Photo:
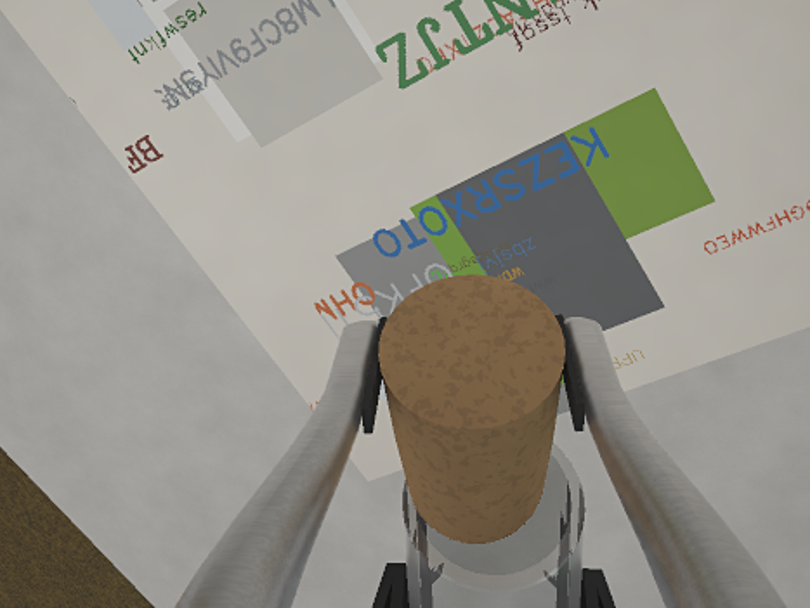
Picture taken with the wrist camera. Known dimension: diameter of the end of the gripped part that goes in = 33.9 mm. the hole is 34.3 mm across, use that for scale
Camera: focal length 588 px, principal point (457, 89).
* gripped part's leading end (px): (475, 466)
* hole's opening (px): (492, 491)
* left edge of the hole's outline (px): (415, 491)
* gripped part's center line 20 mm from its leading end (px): (473, 407)
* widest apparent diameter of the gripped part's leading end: 140 px
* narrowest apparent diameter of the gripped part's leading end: 137 px
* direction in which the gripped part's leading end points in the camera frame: [0.03, 0.90, 0.43]
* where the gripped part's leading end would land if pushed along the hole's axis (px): (475, 482)
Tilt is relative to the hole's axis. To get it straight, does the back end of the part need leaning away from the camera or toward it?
Away from the camera
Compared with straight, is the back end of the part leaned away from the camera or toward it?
Toward the camera
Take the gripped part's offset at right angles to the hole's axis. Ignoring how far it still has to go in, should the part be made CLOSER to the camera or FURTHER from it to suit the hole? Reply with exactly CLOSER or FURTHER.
CLOSER
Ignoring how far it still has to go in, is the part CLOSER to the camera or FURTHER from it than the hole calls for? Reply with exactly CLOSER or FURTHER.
FURTHER
